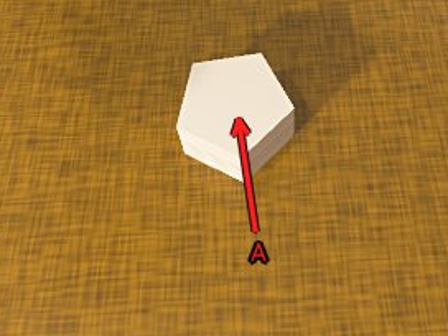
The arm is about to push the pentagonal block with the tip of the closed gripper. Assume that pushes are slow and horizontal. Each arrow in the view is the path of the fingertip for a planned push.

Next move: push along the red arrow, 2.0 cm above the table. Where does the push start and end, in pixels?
From [255, 230] to [238, 120]

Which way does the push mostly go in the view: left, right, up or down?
up

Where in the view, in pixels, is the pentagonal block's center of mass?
[235, 115]

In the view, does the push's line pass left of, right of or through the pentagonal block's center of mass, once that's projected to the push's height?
Through it

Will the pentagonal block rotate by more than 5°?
No
